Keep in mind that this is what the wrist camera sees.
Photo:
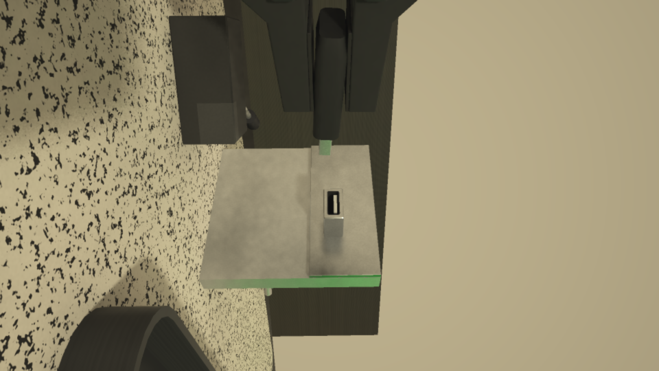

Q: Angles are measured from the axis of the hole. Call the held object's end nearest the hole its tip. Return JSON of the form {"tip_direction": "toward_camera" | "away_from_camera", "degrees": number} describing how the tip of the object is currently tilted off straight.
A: {"tip_direction": "away_from_camera", "degrees": 2}
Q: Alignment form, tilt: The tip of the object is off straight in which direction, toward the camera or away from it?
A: The tip is off straight by 2° away from the camera.
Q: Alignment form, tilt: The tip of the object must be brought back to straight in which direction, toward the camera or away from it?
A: The tip must be brought back 2° toward the camera.
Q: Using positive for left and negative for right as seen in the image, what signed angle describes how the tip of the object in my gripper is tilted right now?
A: 3°
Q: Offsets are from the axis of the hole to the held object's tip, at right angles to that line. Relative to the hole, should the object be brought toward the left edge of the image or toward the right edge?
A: It should be brought toward the right edge.
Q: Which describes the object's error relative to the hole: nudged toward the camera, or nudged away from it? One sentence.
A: It's nudged away from the camera.
